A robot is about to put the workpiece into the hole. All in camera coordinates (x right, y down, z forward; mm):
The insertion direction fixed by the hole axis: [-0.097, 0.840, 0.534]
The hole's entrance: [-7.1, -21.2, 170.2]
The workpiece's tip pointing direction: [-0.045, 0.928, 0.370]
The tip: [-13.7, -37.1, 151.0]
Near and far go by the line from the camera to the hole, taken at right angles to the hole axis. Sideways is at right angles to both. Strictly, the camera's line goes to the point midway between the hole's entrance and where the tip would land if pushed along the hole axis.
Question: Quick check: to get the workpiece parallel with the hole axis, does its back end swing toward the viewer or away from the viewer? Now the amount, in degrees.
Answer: 11 degrees toward
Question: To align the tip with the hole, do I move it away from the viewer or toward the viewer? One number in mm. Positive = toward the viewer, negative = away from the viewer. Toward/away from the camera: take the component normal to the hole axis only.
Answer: -7
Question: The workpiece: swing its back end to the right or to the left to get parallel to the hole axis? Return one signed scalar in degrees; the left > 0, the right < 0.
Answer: -3
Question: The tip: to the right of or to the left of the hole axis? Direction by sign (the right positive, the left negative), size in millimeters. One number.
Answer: -9
